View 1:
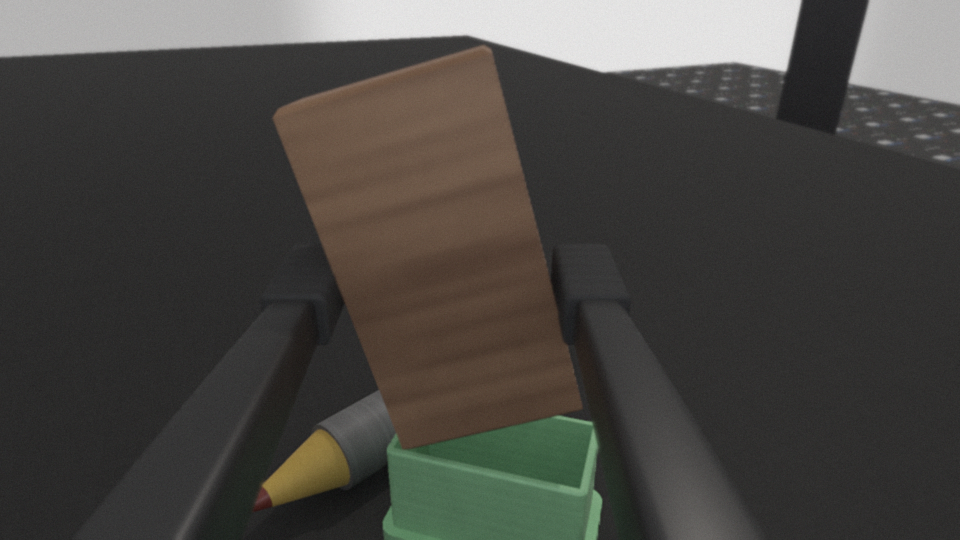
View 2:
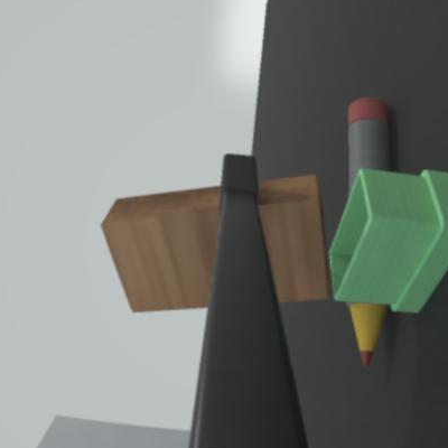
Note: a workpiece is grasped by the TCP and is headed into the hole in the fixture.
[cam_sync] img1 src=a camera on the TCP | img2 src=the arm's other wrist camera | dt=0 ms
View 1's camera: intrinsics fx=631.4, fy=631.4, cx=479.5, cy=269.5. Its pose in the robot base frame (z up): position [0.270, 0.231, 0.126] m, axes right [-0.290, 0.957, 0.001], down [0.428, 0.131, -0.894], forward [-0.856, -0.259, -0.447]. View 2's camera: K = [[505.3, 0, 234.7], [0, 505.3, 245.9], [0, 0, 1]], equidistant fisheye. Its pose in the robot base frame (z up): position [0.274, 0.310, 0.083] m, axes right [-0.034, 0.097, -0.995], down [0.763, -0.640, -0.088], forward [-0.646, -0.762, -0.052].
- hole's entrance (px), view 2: (347, 237)
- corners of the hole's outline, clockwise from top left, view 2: (359, 172), (368, 217), (334, 296), (330, 252)
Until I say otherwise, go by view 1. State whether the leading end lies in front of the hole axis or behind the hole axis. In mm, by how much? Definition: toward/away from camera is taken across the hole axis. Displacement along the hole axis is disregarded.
0 mm
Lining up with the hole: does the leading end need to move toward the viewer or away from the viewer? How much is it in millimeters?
0 mm
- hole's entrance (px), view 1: (495, 436)
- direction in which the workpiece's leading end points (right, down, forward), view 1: [0.27, 0.90, 0.35]
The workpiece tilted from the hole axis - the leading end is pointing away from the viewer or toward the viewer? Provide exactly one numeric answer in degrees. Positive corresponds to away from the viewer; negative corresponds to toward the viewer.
-5
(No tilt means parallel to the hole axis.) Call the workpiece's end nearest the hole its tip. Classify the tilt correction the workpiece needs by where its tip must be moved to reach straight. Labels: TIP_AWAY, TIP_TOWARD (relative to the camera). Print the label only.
TIP_AWAY
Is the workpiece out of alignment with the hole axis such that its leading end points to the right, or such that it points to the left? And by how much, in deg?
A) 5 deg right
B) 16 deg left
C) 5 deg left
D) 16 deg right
D
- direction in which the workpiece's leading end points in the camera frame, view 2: [0.98, -0.09, -0.17]
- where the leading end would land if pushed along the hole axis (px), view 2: (346, 239)
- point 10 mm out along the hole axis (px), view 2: (313, 234)
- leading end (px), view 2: (325, 237)
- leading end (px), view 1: (492, 409)
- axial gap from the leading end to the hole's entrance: 6 mm
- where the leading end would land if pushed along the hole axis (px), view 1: (492, 435)
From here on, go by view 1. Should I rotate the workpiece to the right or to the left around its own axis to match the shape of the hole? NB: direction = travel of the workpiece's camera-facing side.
left
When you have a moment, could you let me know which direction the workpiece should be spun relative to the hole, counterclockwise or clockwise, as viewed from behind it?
Clockwise
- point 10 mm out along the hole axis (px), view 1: (496, 393)
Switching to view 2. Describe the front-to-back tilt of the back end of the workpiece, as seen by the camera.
Leaning away from the camera
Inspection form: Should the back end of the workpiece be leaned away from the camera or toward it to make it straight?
The back end should be leaned 12° toward the camera.
